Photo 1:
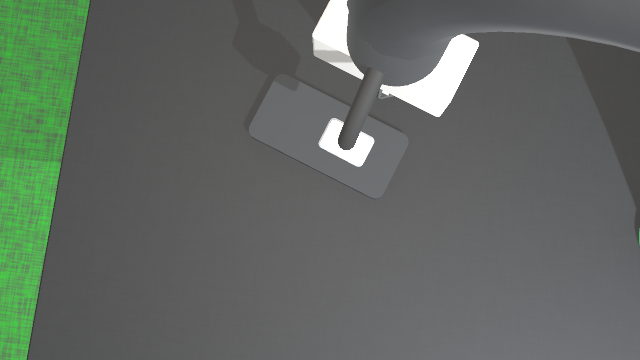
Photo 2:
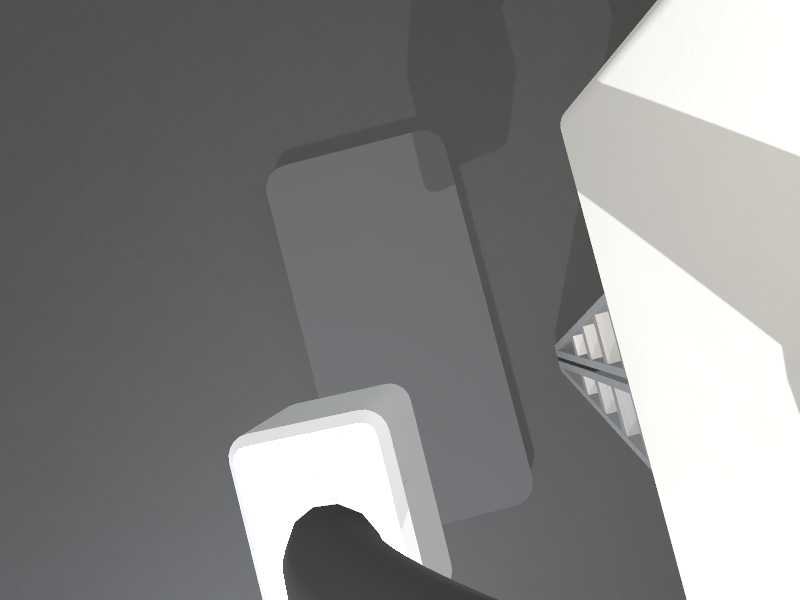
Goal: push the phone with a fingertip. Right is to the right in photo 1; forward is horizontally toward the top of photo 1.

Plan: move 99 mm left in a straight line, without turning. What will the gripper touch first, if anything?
The phone
